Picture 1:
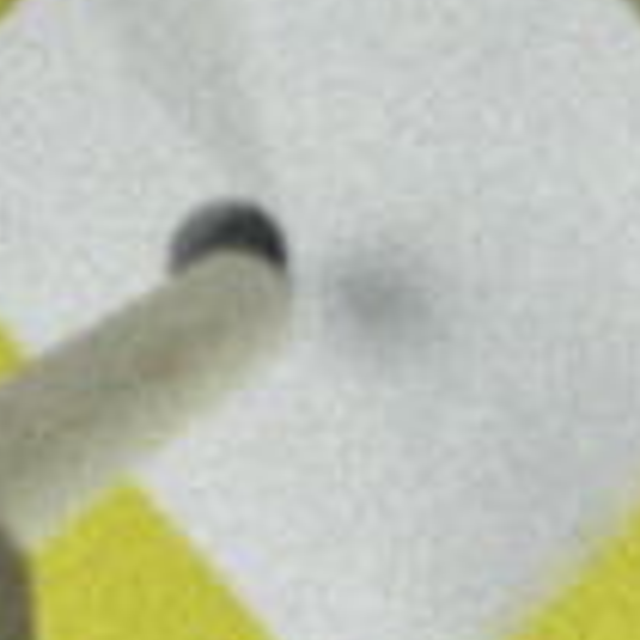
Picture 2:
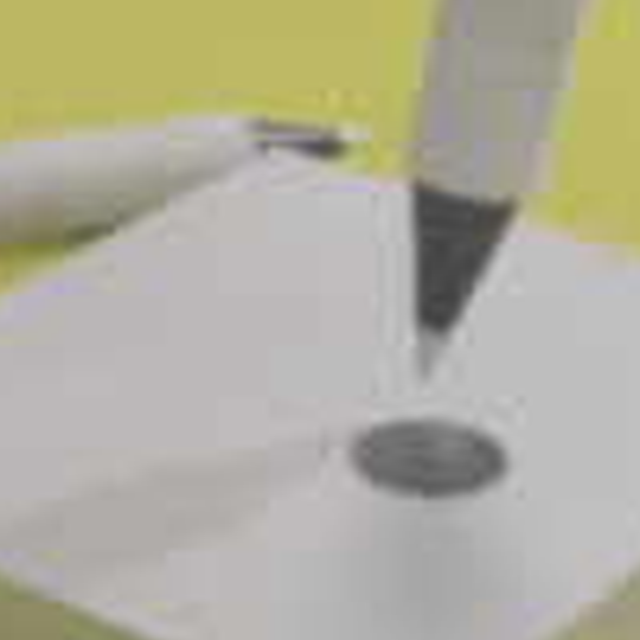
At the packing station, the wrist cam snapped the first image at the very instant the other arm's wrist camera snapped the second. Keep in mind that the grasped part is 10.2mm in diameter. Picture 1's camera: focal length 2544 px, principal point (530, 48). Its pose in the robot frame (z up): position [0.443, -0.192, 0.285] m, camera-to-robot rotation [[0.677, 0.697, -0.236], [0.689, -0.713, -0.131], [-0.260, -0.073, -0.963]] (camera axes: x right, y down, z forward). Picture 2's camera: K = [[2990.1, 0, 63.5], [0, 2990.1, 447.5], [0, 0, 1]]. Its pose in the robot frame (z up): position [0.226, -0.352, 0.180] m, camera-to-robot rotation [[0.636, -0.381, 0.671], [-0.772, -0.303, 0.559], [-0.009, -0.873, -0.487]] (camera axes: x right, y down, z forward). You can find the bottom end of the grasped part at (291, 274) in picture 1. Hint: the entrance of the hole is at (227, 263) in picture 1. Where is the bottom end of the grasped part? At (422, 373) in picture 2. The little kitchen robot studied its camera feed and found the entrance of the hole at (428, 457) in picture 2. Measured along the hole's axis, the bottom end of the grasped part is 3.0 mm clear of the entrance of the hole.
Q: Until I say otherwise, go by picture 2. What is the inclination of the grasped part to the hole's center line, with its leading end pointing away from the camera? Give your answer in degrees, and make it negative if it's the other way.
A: -6
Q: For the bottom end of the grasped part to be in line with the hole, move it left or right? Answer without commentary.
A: Right
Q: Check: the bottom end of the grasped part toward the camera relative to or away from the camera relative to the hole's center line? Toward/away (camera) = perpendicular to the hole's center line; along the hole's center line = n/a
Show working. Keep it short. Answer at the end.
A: Picture 2: leading end at (422, 373), hole at (428, 457)
Picture 1: leading end at (291, 274), hole at (227, 263)
Let g be the gap along the axis, d the offset away from picture 2's camera, and s the offset to the right in picture 2
s ≈ -0.8 mm
In picture 2 it looks 6.1 mm out along the axis: 0.87 g + 0.49 d = 6.1
In picture 1 it looks -5.5 mm out along the axis: 0.37 g - 0.9 d + 0.24 s = -5.5
Solving: g = 3.0 mm, d = 7.1 mm
Final answer: Away
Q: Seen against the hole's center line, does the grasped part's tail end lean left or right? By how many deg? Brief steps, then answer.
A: Leading end at (422, 373)
20 mm back along its center line: (483, 116)
If it were straight, that would be at (436, 120)
The difference has a component of 47.5 px right
At about 14.37 px/mm, that's 47.5 / 14.37 = 3.3 mm
Its tail end leans asin(3.3 / 20) = 9° that way, so its leading end points left
Final answer: Right, 9°
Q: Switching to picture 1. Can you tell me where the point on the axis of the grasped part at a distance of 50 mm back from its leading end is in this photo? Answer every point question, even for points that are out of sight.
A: (74, 421)
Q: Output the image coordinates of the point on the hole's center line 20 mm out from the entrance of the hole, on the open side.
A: (134, 265)
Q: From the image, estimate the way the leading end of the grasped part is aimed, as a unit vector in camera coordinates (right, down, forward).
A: [0.20, -0.11, 0.97]
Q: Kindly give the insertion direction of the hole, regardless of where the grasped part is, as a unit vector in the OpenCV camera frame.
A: [0.26, 0.07, 0.96]
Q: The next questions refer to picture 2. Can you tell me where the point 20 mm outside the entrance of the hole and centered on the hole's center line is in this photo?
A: (442, 202)
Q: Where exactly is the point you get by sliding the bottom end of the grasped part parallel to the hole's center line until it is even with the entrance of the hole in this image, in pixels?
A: (420, 409)
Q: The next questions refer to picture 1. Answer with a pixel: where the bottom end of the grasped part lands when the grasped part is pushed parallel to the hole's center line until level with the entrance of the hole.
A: (303, 274)
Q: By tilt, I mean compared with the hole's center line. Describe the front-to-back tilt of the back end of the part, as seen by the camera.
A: Leaning toward the camera
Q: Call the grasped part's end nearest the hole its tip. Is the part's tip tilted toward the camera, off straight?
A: No.
